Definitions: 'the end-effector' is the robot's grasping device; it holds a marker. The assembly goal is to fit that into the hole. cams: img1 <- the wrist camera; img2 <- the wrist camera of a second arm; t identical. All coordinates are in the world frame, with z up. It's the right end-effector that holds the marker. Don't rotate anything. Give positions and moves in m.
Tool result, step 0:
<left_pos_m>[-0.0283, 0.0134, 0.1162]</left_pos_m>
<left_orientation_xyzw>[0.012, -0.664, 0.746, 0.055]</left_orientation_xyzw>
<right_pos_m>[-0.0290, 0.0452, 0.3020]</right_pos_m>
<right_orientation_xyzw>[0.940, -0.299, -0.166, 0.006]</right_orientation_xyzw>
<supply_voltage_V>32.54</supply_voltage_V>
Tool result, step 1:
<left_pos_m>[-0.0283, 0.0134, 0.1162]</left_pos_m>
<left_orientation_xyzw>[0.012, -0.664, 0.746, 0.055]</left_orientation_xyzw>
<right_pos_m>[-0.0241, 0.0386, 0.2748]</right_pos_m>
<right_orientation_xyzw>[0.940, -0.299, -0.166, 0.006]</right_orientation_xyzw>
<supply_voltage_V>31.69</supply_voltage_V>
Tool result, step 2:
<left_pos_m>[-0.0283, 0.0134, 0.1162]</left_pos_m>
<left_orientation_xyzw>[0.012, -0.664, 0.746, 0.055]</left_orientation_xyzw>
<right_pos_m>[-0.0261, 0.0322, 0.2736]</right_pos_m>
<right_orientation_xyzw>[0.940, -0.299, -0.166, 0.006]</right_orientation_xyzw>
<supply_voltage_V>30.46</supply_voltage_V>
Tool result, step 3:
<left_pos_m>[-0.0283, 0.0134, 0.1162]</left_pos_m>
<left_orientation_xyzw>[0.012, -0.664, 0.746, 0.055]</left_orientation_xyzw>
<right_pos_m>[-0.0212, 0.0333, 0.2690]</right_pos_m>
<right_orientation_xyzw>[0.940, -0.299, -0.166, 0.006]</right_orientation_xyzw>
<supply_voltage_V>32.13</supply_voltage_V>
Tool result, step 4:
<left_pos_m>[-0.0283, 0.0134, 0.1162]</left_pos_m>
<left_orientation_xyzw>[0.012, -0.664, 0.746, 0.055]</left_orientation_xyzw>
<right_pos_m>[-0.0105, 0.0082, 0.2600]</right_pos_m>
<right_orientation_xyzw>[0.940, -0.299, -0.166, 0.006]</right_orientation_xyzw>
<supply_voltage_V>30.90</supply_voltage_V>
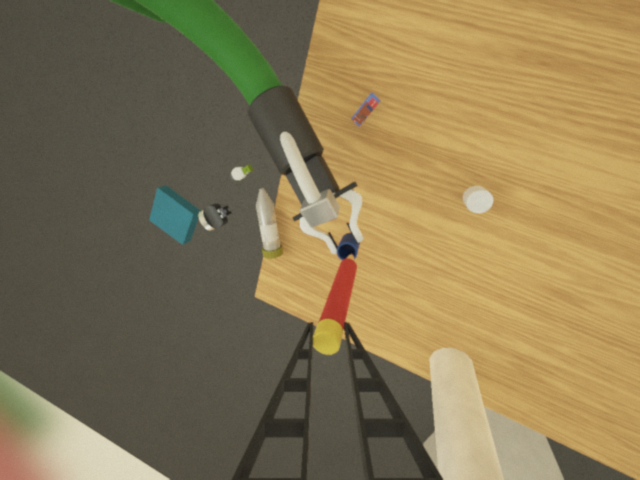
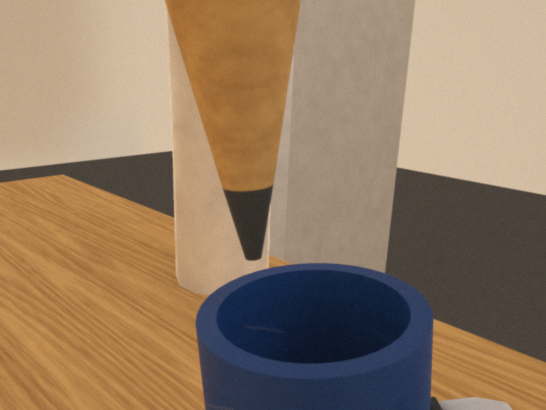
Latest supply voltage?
30.90 V

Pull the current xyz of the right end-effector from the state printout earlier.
[-0.0105, 0.0082, 0.2600]
